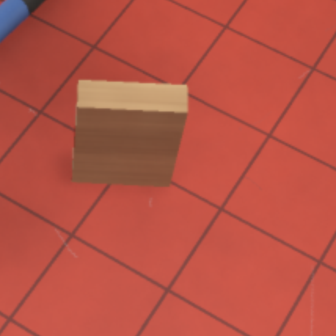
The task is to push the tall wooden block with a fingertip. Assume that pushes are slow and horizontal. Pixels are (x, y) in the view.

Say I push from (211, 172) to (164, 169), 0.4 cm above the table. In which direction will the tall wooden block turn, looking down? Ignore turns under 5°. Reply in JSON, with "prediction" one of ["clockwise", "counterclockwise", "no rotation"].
{"prediction": "no rotation"}
